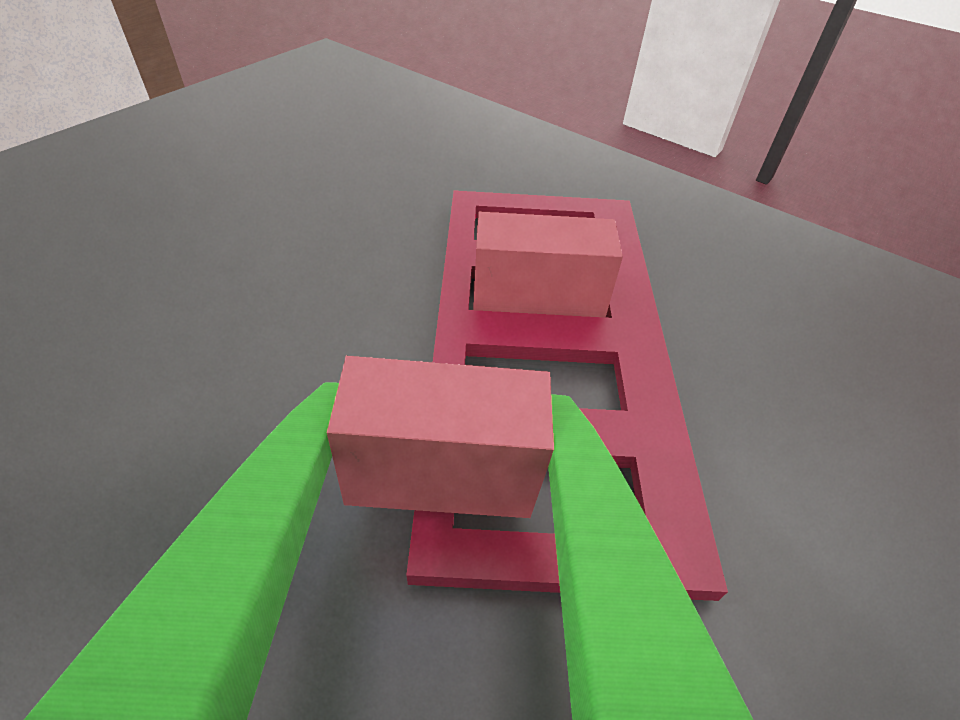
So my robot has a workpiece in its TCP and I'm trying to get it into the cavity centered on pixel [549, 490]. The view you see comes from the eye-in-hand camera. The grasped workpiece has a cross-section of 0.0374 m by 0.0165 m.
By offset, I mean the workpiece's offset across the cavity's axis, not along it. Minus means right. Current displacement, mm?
23.1 mm
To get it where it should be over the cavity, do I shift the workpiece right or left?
right
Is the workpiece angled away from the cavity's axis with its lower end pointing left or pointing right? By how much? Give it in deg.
Left, 2 deg
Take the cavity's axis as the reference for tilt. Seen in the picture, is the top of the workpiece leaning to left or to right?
right
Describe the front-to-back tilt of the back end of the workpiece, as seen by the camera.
Leaning toward the camera
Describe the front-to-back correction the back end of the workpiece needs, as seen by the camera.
Leaning away from the camera
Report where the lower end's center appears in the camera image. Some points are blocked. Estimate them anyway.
(441, 475)
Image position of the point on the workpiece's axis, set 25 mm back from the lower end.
(444, 406)
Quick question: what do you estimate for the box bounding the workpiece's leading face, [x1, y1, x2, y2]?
[344, 435, 530, 518]
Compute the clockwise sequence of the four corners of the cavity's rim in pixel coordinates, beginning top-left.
(458, 447), (635, 456), (649, 538), (452, 528)
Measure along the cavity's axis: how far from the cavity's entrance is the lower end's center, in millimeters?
3.5 mm
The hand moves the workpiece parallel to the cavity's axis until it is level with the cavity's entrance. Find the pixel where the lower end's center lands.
(441, 483)
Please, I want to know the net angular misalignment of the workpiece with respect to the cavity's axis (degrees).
3 deg
